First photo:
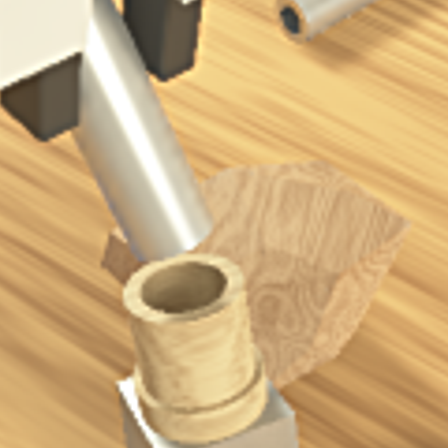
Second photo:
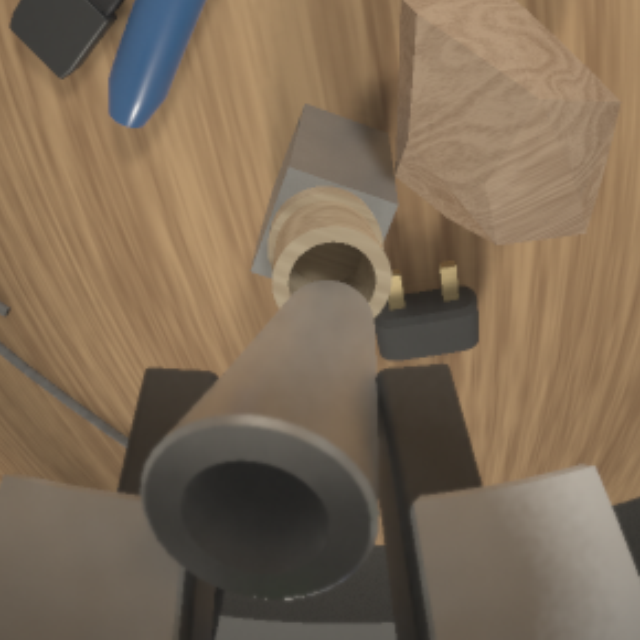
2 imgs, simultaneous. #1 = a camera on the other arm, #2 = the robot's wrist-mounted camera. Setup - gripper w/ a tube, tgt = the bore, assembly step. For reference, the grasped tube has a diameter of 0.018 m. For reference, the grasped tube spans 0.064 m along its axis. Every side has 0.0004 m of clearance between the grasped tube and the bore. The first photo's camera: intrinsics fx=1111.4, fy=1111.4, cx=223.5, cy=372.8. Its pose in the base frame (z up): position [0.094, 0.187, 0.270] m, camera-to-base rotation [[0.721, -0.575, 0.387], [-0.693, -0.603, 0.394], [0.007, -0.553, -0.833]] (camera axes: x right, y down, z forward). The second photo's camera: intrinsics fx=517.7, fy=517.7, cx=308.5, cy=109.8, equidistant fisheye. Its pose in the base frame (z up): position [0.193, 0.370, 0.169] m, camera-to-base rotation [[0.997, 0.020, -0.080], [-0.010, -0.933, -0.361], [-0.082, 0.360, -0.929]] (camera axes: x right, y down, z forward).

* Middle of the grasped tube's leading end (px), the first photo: (173, 236)
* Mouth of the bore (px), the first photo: (183, 286)
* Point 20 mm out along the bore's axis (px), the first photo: (168, 205)
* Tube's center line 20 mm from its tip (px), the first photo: (131, 150)
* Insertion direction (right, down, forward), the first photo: [0.12, 0.77, 0.63]
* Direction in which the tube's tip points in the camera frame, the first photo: [0.38, 0.76, 0.53]
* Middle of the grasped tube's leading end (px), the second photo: (326, 326)
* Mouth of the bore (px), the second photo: (332, 283)
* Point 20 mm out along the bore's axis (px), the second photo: (340, 325)
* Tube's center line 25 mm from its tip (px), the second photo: (312, 366)
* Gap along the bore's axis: 14.8 mm
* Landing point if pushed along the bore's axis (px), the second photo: (322, 295)
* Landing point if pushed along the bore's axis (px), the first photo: (184, 296)
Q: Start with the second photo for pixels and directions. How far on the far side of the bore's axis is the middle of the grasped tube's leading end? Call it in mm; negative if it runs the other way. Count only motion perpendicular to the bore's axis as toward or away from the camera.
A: 2.4
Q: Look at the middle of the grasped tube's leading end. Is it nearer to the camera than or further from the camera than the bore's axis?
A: Further
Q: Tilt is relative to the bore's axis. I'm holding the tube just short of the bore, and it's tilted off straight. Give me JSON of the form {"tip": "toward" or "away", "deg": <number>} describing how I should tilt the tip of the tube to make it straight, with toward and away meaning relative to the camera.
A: {"tip": "toward", "deg": 14.6}
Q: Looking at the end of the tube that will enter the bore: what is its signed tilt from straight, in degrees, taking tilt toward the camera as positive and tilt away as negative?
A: -14.6°
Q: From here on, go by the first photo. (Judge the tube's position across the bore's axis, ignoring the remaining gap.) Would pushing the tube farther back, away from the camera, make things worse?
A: No
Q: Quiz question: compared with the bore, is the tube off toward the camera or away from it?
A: Toward it
